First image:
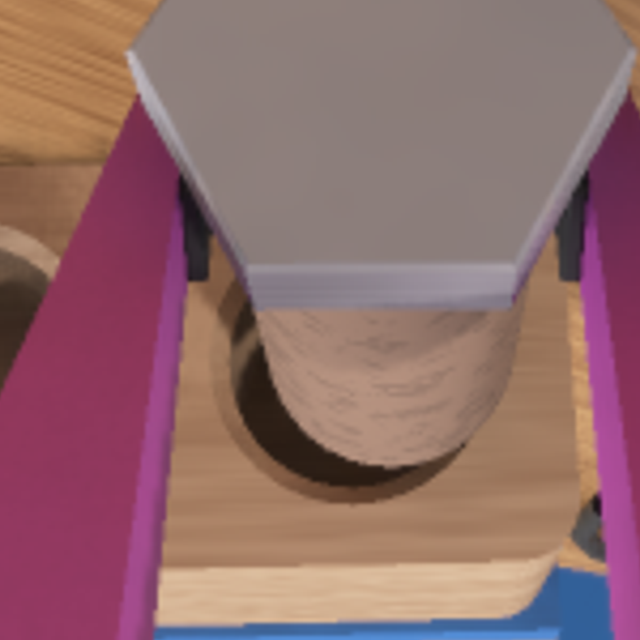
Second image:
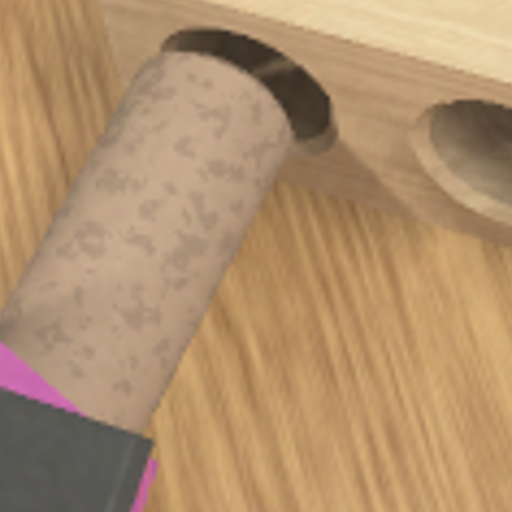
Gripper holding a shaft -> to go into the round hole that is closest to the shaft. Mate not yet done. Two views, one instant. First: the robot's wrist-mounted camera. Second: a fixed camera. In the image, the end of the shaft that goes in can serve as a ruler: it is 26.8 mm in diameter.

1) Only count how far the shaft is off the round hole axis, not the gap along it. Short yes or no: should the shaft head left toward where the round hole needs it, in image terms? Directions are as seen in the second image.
No
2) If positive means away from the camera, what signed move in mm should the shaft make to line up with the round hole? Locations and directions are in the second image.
-2.6 mm
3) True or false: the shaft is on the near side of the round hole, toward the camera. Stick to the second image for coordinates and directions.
False
